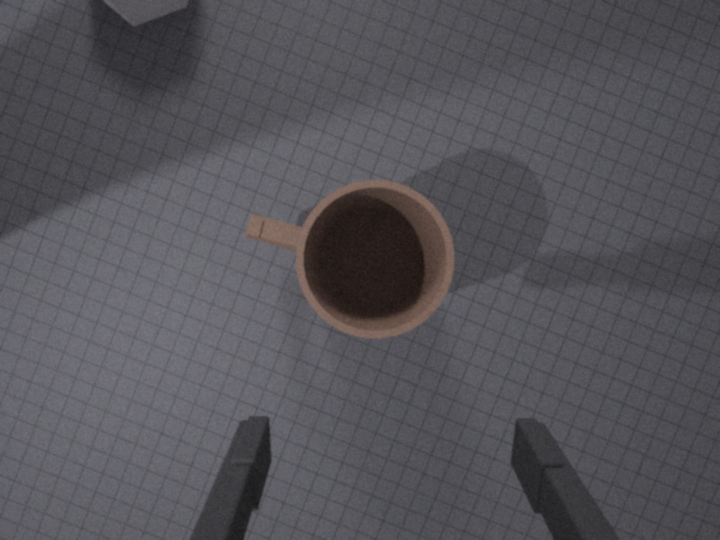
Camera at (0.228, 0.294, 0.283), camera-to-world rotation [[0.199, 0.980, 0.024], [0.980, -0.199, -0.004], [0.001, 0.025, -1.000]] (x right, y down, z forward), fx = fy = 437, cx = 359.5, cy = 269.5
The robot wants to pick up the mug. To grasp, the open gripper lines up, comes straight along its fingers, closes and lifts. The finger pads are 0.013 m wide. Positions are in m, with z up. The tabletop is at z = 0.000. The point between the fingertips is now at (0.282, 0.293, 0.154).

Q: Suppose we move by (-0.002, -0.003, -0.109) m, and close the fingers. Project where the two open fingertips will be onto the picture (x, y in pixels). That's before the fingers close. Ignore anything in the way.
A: (304, 353) and (436, 354)

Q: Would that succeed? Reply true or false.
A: false
